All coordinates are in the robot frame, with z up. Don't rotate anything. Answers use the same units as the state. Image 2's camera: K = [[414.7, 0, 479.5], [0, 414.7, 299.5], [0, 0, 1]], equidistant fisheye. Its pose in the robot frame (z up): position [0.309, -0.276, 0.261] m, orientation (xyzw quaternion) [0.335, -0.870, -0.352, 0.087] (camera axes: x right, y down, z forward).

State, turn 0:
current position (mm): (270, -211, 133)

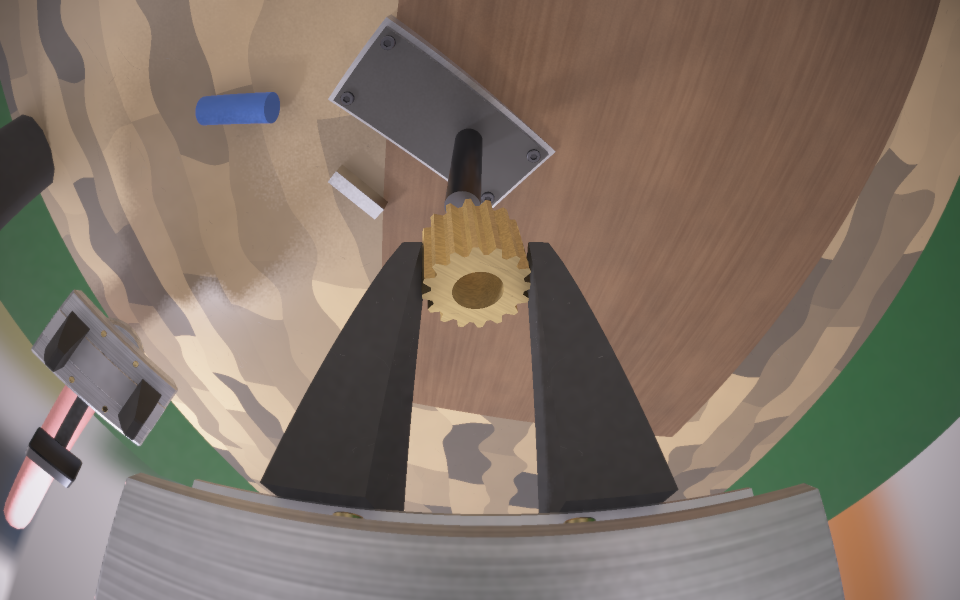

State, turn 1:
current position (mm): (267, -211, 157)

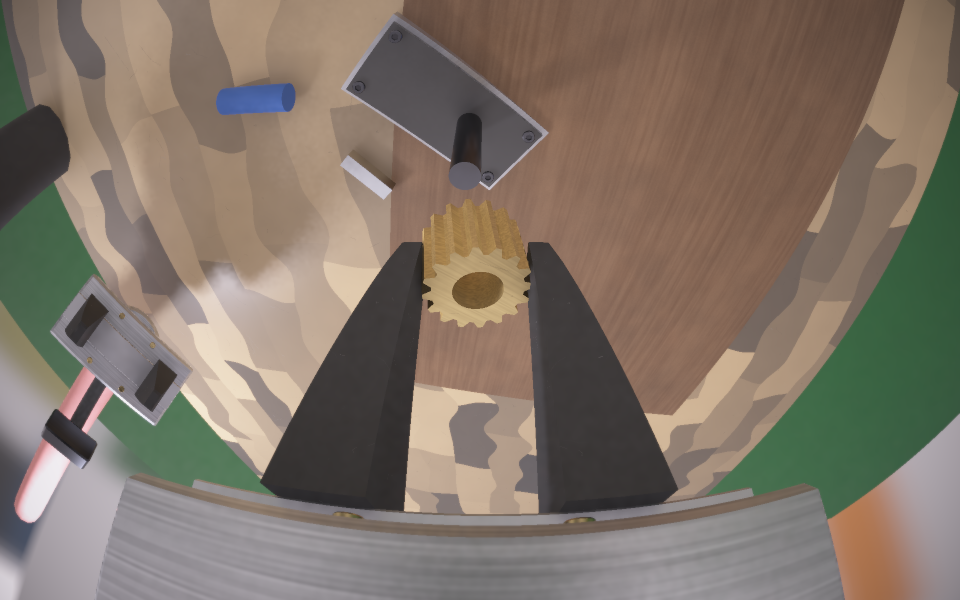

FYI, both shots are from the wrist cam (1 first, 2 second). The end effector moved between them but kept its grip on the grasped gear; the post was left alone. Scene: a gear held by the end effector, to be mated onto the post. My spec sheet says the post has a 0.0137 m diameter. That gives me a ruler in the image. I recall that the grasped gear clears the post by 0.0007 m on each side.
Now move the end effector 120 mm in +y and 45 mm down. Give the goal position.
(267, -91, 112)
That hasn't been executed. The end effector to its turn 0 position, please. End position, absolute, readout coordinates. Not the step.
(270, -211, 133)
